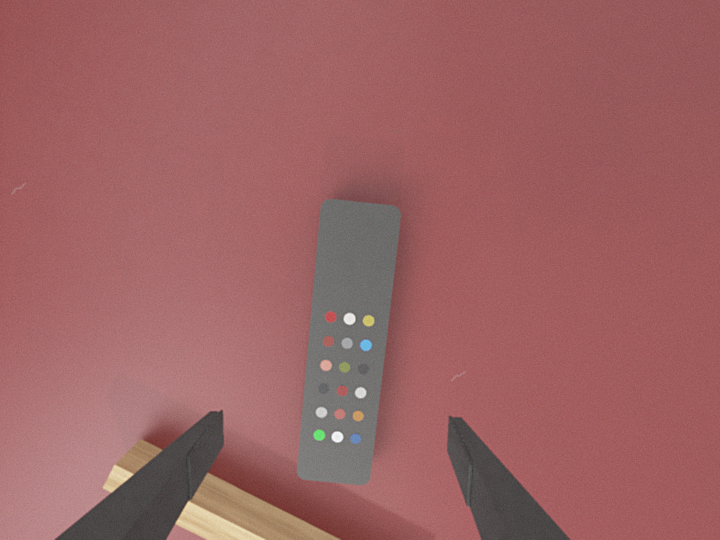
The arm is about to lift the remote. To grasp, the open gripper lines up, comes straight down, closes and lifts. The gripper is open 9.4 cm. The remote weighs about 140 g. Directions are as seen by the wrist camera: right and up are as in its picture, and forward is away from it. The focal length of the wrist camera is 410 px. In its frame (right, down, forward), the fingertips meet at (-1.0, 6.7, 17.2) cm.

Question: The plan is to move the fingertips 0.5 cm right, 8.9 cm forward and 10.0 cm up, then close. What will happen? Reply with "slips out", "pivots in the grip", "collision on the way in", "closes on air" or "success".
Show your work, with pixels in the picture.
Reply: Open fingertips: (278, 216) and (425, 220)
Their height above the table: 0.8 cm
Way in: clear.
The fingers overlap it by 1.1 cm from their tips.
Width at the pads: 4.9 cm
Once gripped, the pads press on it head-on.
Weight: about 140 g
Center of mass: (347, 344), 8.3 cm horizontally from the middle of where it's gripped
The pads can hold that.
Answer: success

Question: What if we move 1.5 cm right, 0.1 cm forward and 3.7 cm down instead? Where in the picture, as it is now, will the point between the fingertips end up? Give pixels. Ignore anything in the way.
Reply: (370, 517)

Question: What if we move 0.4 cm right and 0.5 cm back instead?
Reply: (343, 434)

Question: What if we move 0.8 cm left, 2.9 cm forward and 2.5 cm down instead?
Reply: (323, 458)

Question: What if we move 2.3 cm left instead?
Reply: (280, 430)

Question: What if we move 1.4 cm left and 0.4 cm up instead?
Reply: (301, 419)

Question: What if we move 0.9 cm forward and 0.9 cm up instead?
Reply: (336, 402)

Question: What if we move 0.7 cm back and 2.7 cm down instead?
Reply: (334, 505)
